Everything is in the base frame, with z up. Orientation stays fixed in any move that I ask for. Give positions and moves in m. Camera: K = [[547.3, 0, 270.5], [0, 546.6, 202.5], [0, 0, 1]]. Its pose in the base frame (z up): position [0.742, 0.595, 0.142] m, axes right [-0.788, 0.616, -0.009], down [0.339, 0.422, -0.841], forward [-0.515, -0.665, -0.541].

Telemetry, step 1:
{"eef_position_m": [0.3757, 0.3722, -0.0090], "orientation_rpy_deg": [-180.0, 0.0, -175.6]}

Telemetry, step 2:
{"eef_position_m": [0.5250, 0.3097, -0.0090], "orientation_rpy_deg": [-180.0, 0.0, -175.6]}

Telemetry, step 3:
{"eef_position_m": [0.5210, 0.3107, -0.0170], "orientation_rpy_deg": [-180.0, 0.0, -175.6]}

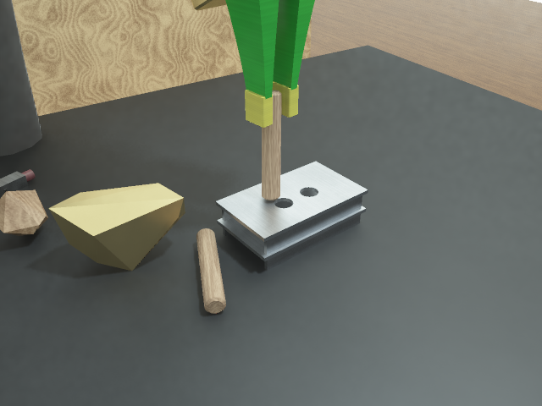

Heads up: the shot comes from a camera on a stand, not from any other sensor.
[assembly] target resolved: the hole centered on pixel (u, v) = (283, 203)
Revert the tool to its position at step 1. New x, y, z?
[0.3757, 0.3722, -0.0090]
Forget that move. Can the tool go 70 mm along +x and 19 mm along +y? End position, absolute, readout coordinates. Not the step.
[0.5910, 0.3297, -0.0170]
